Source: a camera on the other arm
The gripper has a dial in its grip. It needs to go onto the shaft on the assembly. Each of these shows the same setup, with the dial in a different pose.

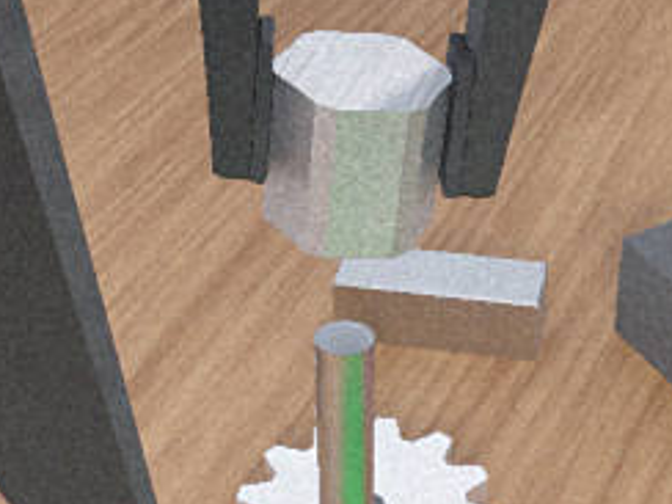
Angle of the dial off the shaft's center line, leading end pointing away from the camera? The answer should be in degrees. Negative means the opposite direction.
2.2

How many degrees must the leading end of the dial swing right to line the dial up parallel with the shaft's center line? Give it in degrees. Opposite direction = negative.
5.6

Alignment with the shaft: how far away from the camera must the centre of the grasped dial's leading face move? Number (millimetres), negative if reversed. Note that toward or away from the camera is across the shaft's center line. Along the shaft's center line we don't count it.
-10.5

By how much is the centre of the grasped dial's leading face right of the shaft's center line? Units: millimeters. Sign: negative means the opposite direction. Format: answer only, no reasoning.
0.7
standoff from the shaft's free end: 12.8 mm

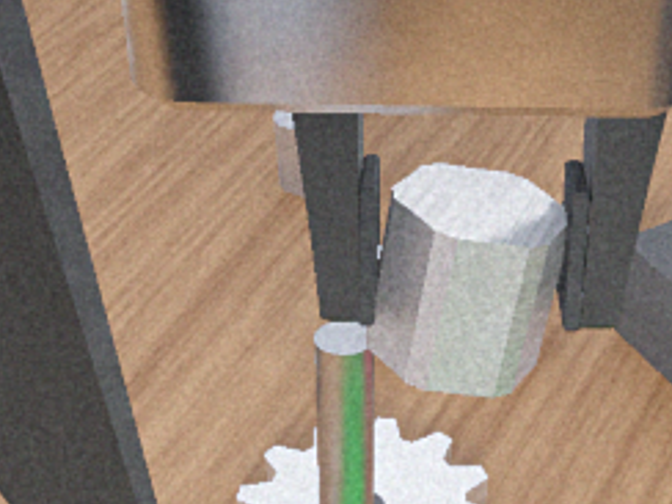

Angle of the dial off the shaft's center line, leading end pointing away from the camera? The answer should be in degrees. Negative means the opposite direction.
-4.0

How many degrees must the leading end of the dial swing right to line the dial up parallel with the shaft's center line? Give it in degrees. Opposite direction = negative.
9.1

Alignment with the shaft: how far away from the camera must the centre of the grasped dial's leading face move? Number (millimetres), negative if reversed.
6.2

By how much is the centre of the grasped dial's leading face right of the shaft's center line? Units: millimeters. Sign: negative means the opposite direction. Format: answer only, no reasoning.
14.4
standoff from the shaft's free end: 2.1 mm

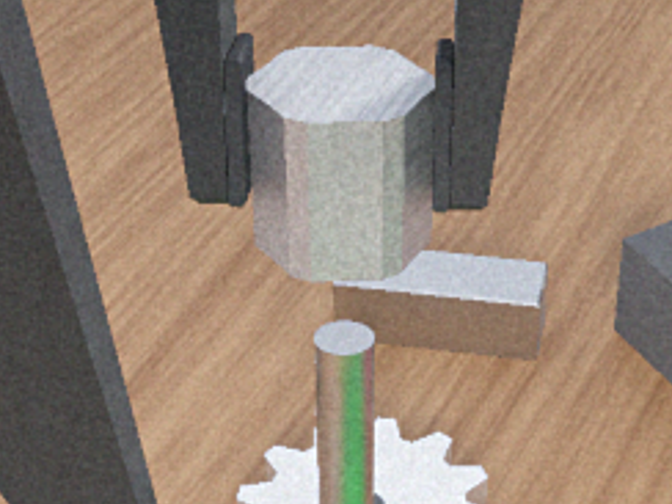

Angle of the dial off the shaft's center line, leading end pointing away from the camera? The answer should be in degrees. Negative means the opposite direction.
0.0

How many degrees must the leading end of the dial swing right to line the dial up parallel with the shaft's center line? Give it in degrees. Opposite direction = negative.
0.0

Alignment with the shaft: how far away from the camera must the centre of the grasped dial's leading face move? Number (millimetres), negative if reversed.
0.0

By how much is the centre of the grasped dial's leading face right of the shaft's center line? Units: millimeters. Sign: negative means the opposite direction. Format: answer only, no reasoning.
0.0
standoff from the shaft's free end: 15.4 mm

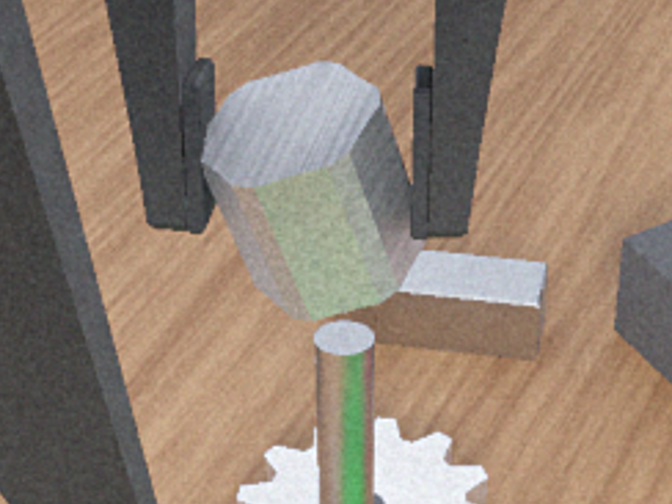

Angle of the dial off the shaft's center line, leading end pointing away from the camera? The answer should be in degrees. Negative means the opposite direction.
9.4

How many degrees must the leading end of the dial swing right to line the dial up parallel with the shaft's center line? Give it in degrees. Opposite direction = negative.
-16.6

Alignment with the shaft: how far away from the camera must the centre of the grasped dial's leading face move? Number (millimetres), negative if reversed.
4.7

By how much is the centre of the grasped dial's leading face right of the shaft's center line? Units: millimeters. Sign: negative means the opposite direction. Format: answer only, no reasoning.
-0.2
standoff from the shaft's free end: 15.3 mm

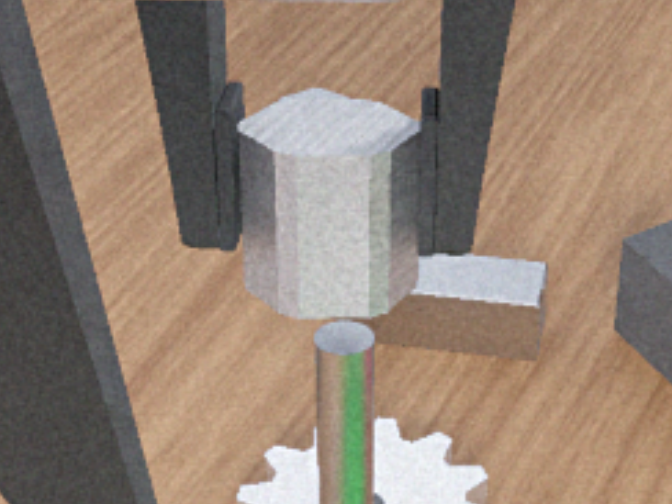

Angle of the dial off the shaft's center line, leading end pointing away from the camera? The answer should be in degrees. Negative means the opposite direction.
-7.4

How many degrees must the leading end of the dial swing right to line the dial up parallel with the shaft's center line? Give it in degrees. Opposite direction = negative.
0.5

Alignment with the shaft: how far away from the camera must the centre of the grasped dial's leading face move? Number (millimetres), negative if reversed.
0.0

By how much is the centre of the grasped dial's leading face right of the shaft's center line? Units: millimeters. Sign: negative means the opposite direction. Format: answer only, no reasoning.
-1.6
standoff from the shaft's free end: 8.5 mm

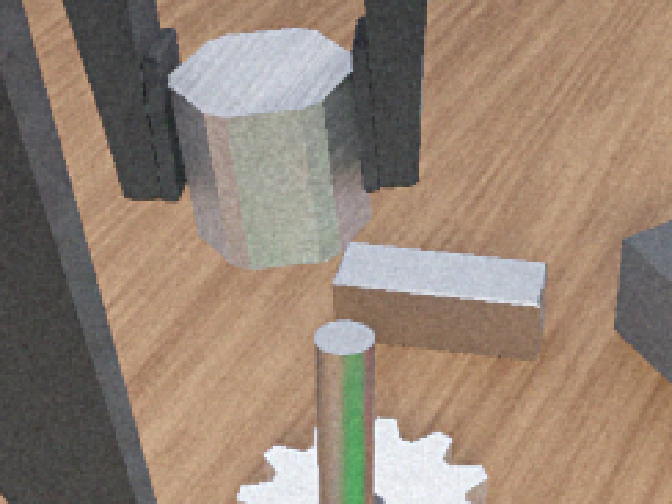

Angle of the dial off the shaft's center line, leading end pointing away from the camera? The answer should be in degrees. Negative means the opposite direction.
2.8

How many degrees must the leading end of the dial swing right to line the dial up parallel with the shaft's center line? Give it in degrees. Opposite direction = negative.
-5.4

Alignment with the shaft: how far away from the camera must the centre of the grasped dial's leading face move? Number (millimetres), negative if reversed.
-3.4

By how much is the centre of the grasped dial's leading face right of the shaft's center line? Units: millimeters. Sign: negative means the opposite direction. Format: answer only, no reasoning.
-7.5
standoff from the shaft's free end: 16.1 mm

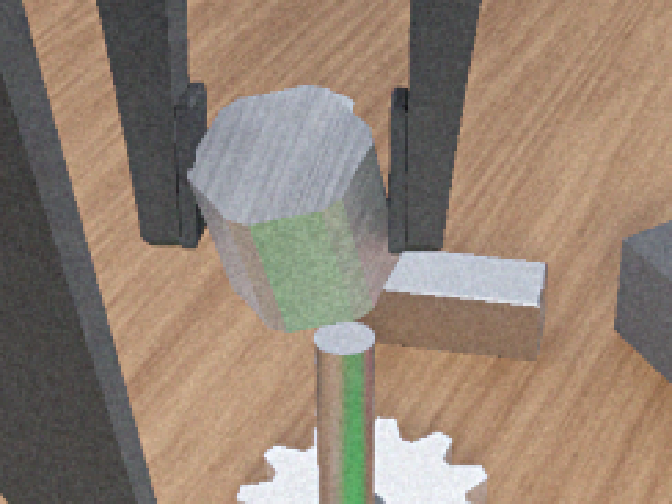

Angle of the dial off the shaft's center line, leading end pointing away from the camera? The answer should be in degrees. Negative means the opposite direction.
18.9

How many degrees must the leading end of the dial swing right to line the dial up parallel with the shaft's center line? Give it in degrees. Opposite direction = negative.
-10.8

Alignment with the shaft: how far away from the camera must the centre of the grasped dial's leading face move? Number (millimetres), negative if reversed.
-2.5

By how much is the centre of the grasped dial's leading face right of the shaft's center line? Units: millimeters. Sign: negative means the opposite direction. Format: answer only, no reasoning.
-3.6
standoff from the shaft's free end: 9.9 mm

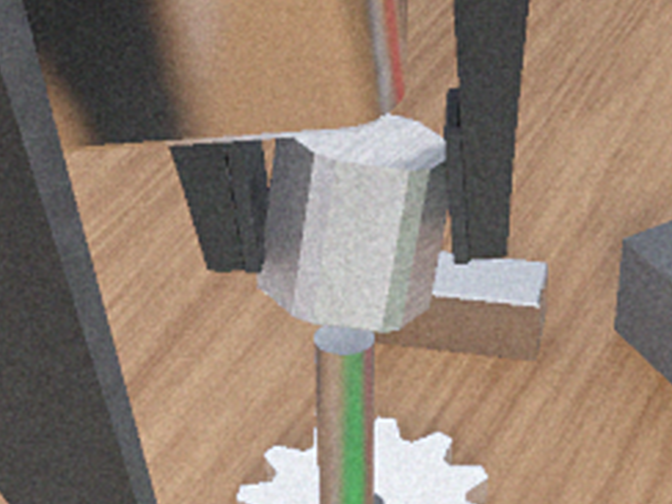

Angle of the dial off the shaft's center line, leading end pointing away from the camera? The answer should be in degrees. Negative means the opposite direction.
-8.6

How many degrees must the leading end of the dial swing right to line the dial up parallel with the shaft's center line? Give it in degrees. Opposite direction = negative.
9.1

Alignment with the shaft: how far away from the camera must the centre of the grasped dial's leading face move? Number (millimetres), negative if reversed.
1.6

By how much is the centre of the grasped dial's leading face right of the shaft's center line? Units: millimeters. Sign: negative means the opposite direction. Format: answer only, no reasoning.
0.0
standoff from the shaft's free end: 7.9 mm
